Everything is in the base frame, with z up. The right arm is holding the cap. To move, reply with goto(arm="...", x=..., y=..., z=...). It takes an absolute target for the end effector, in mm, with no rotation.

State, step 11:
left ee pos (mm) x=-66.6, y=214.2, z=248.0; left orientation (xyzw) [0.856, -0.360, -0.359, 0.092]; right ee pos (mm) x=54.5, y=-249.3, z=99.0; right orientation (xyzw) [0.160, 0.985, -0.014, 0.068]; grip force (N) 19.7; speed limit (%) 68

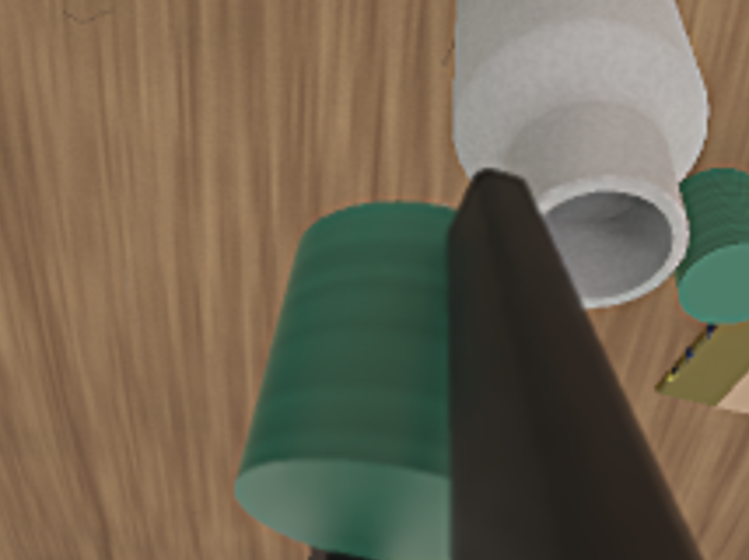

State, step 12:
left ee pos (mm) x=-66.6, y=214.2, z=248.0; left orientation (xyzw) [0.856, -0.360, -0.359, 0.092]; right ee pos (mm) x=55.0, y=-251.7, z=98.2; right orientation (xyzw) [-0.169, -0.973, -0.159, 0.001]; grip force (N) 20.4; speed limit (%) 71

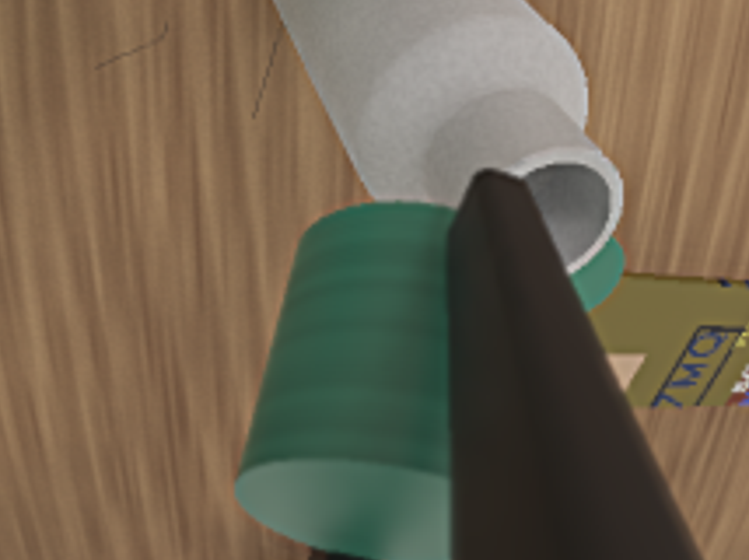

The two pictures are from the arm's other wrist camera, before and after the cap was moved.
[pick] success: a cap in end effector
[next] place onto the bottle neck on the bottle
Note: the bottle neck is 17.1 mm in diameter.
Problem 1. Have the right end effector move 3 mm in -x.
goto(arm="right", x=52.0, y=-251.7, z=98.2)
